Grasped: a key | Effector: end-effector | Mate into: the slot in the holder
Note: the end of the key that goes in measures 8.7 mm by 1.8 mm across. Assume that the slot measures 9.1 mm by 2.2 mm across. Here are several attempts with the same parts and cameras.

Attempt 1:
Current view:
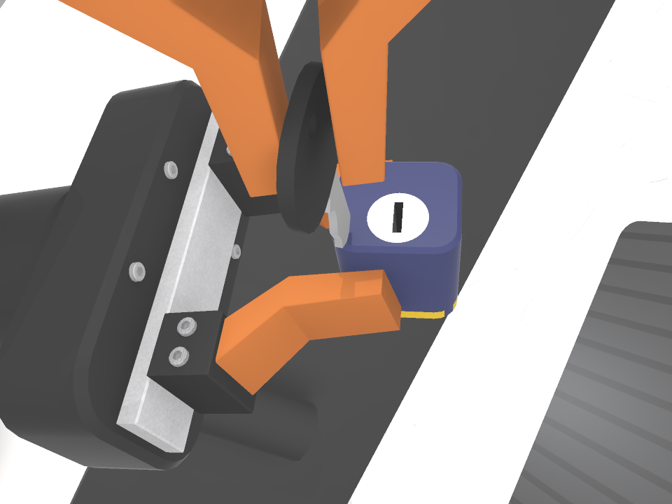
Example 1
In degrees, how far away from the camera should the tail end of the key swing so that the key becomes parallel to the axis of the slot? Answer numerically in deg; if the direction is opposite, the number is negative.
14
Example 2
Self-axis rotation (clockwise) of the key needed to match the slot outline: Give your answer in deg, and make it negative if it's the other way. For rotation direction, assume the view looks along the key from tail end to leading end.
-9
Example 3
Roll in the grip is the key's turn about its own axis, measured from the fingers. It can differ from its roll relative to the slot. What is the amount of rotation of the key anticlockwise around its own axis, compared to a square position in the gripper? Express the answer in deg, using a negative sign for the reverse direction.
-18
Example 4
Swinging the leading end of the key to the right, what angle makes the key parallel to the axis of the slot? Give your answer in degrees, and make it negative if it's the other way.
-2
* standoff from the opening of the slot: 0.5 mm

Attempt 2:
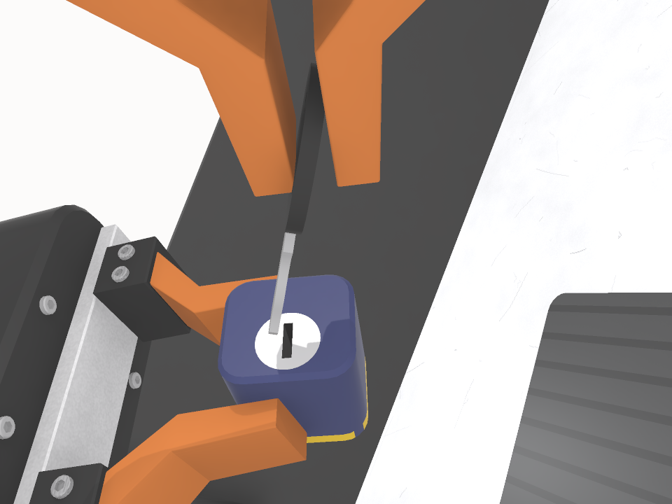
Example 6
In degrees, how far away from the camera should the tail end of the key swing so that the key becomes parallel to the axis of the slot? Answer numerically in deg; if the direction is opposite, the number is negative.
-8
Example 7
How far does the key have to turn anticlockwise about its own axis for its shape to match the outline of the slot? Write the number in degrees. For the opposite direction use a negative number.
1
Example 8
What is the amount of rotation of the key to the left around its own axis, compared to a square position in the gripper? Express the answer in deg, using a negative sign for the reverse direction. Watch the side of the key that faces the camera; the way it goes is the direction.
0
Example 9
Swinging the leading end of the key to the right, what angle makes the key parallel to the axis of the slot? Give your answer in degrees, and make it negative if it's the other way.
21
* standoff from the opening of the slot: 7.5 mm
